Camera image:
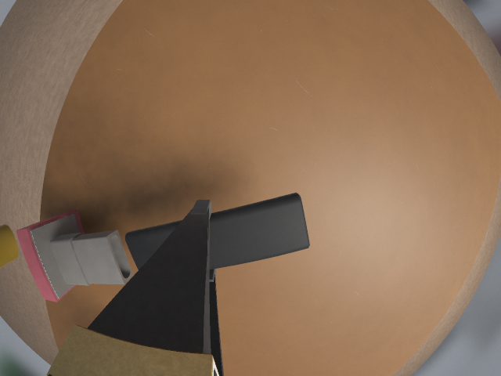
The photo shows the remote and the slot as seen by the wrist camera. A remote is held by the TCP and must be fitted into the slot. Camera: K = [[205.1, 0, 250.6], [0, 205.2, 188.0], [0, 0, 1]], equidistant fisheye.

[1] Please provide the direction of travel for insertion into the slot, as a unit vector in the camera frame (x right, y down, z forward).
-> [-0.98, 0.18, -0.04]

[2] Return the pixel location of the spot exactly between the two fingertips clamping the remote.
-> (207, 238)

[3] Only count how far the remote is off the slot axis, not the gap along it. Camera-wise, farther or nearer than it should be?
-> Nearer

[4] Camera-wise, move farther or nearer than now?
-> Farther

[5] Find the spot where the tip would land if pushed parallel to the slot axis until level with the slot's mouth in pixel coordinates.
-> (115, 256)

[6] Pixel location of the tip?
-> (135, 255)

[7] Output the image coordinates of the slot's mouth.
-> (120, 257)

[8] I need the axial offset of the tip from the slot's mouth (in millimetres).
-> 22.0

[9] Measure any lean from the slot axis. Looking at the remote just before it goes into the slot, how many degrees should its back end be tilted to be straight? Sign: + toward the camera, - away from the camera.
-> -6°

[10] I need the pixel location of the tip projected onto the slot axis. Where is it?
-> (140, 255)

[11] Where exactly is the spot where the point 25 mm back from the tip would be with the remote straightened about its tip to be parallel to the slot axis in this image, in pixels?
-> (162, 252)

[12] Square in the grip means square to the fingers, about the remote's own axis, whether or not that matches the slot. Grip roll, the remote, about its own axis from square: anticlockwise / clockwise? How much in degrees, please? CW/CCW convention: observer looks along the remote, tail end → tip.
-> 10° clockwise
